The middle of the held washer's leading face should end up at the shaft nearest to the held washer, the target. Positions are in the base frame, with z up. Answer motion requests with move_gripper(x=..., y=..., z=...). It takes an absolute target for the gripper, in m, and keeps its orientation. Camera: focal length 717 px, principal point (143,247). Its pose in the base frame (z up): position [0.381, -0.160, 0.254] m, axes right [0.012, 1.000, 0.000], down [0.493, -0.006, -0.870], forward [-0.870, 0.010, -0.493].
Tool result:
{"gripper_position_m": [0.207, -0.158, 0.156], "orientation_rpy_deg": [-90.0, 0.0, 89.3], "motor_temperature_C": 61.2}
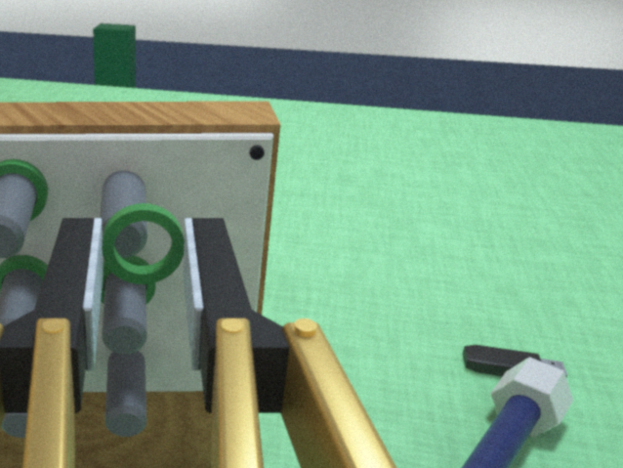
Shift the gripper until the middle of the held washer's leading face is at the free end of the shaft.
move_gripper(x=0.189, y=-0.164, z=0.147)
